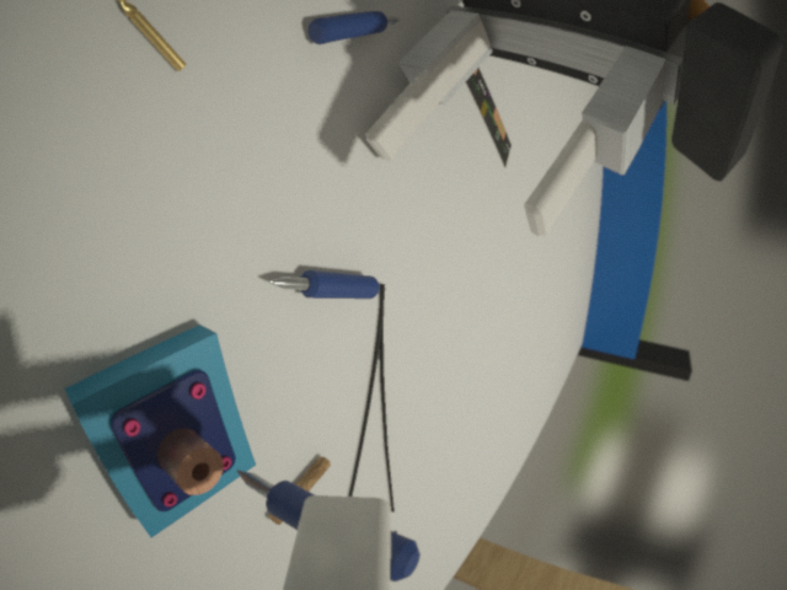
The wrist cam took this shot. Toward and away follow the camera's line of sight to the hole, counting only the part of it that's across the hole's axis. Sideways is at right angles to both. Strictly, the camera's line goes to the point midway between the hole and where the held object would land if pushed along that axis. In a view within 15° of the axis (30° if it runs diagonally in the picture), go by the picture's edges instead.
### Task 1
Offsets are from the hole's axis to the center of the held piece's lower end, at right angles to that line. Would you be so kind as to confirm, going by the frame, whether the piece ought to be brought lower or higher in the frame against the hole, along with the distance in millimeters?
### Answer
Lower, 7.6 mm
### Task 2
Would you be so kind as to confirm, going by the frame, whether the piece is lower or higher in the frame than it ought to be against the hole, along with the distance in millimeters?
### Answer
Higher, 7.6 mm
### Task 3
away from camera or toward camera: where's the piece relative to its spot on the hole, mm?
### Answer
away from camera, 8.6 mm
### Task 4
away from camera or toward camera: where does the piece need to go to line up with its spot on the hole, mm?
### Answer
toward camera, 8.6 mm
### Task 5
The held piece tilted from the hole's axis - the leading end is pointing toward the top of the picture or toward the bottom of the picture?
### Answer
down
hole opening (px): [200, 471]
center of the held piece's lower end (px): [237, 470]
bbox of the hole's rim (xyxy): [191, 462, 209, 481]
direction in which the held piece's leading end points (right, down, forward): [-0.84, -0.10, 0.53]
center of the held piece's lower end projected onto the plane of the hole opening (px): [233, 467]
